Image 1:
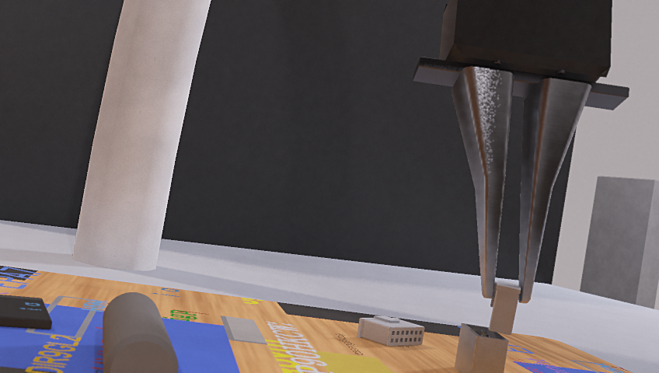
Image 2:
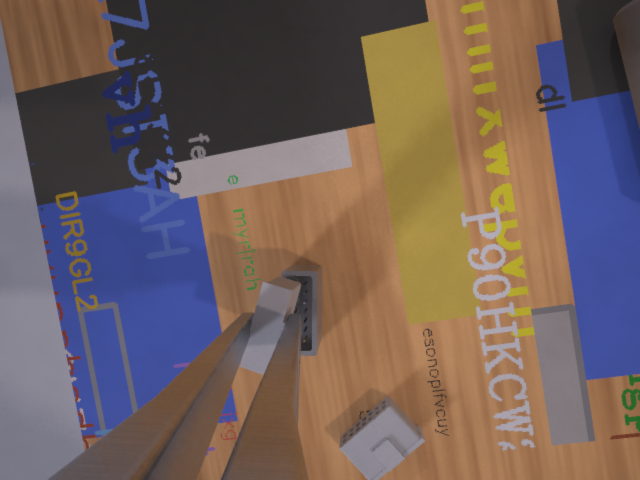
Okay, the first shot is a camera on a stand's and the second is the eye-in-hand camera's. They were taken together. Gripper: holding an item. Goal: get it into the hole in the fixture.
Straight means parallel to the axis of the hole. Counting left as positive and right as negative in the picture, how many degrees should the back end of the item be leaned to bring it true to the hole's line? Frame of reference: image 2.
-2°

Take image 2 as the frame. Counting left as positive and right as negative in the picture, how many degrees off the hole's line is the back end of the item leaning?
2°

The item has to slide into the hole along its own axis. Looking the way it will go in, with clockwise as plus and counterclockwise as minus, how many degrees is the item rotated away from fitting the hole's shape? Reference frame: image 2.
+15°

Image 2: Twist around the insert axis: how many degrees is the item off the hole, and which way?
15°, clockwise

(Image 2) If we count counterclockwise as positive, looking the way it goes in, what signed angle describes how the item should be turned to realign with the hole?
15°

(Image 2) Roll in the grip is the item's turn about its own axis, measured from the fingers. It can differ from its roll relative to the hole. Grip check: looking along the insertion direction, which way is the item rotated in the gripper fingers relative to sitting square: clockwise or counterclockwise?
Clockwise

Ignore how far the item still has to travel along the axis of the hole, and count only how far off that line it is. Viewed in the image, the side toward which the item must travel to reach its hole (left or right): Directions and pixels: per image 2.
Right

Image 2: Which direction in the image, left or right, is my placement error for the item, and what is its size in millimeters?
Left, 8 mm

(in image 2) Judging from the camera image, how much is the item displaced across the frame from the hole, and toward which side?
8 mm toward the left
